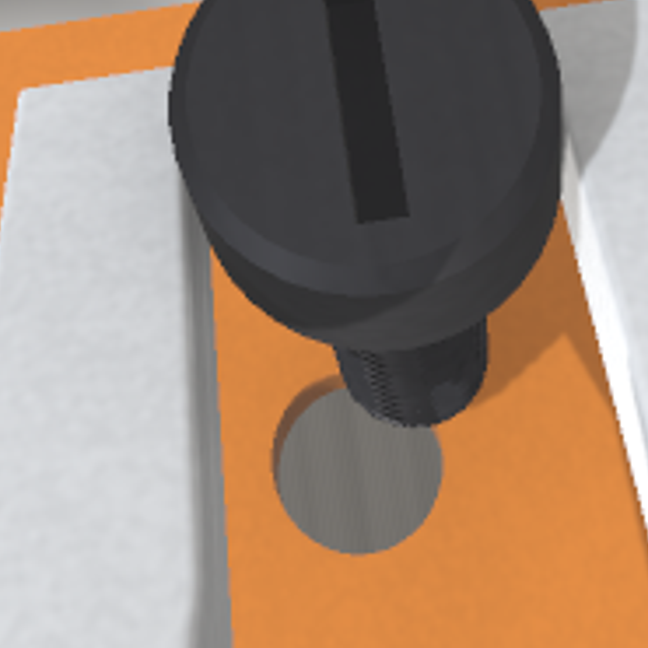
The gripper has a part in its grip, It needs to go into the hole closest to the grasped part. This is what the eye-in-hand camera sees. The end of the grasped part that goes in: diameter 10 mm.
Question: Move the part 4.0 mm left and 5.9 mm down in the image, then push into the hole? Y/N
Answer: No. Tilt the part's rear end 2.0° down in the image, pivoting on its tip. Then make that move, and slide it straight in.

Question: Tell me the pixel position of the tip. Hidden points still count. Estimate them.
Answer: (413, 350)

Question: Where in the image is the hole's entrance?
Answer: (356, 459)

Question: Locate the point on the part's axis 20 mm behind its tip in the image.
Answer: (393, 246)

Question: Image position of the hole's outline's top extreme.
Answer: (354, 368)

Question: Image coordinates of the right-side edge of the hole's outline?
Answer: (442, 457)

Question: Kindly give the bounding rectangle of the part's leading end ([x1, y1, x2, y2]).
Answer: [339, 274, 488, 429]

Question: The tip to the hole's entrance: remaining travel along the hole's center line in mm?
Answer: Unclear when looking along the axis: probably 0 to 7 mm. A side view would settle it.

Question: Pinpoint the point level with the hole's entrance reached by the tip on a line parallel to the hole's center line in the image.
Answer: (415, 360)
